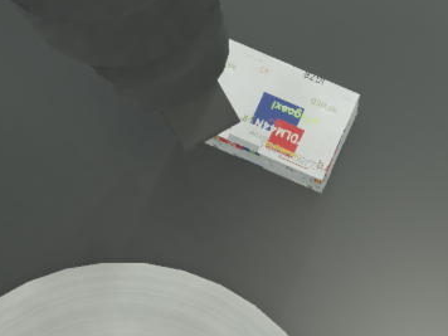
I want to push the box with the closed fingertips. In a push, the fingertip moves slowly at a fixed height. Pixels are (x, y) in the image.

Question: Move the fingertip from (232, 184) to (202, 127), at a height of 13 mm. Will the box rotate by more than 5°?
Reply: Yes
